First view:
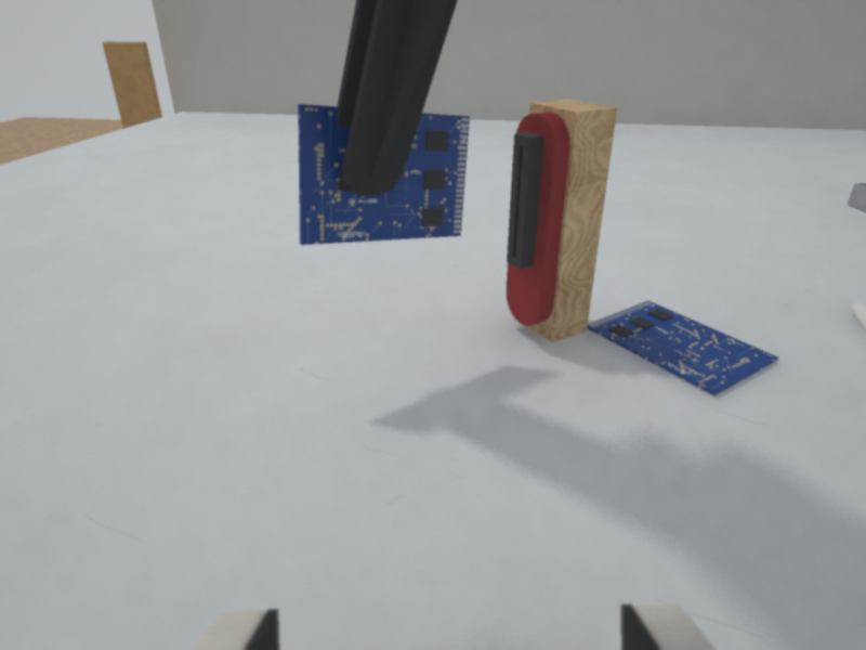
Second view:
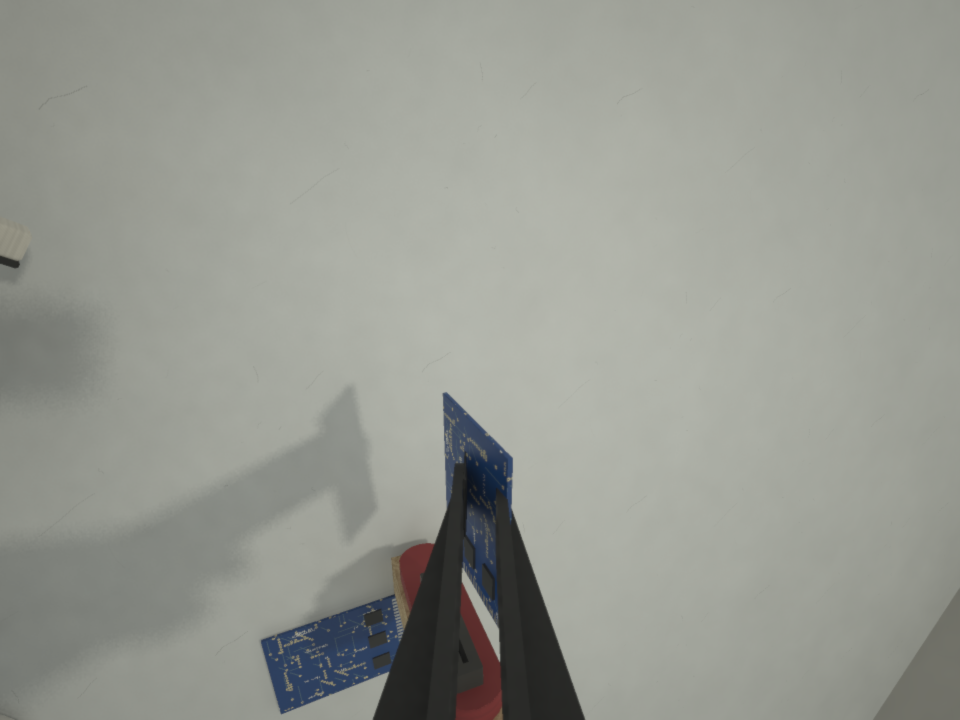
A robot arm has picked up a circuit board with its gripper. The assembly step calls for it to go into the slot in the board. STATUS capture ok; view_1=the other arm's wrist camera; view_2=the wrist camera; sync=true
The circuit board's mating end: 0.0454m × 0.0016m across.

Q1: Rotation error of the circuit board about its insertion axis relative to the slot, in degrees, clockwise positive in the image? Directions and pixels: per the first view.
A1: -6

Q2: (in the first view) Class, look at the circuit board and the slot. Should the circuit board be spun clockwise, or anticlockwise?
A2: clockwise

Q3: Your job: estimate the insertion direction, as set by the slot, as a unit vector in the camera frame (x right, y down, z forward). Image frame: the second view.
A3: [0.03, 0.97, 0.23]

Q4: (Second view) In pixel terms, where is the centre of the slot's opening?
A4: (447, 614)

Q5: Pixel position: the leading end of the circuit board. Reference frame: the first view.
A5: (464, 177)

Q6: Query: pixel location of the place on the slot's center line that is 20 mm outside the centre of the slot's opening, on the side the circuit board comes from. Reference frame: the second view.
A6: (444, 570)

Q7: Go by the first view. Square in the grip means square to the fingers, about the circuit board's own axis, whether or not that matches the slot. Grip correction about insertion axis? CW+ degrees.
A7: +27°

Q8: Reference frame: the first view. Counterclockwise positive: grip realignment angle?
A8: -27°

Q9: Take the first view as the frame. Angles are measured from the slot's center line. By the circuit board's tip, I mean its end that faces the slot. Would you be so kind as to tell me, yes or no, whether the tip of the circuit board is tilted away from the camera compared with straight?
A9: Yes

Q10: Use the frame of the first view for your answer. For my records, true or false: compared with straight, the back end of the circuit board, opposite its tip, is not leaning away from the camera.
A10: True

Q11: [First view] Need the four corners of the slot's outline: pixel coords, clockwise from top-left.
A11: (519, 145), (522, 146), (515, 258), (512, 256)

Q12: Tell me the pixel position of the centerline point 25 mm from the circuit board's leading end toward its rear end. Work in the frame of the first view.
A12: (408, 177)

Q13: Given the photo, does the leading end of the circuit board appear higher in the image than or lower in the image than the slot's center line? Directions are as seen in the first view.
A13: higher

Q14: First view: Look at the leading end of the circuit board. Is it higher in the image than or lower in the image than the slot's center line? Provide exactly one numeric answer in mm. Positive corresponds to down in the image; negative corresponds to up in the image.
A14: -14

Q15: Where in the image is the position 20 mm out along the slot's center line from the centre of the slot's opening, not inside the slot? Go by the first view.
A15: (476, 212)

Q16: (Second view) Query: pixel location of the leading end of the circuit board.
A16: (474, 583)

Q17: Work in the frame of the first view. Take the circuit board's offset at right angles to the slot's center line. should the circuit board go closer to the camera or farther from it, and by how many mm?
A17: closer to the camera, 3 mm

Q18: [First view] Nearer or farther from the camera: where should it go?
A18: nearer

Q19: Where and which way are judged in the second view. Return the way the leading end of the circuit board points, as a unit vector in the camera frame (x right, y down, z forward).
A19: [0.00, 0.93, 0.37]

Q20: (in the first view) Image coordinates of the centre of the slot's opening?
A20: (517, 204)

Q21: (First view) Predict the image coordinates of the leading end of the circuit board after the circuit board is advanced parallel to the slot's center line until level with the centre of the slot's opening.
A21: (507, 171)

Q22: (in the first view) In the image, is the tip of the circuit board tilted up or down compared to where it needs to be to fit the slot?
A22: down

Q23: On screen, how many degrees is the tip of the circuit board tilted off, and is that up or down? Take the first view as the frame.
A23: 7°, down

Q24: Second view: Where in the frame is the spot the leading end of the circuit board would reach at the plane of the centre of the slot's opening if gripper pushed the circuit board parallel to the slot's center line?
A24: (476, 631)

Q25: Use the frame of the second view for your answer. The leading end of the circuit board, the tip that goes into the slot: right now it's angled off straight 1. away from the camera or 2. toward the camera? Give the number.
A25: 1

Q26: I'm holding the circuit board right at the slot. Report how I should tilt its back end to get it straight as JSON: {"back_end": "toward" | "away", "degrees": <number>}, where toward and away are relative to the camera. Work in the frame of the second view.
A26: {"back_end": "away", "degrees": 8}
